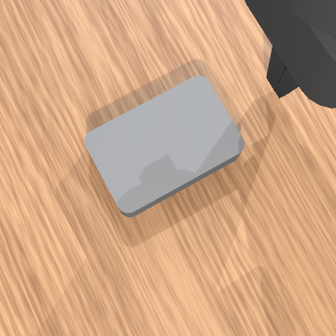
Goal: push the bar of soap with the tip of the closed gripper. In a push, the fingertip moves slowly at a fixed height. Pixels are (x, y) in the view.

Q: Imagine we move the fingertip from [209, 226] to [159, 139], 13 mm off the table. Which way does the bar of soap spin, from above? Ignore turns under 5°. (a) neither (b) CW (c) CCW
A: a
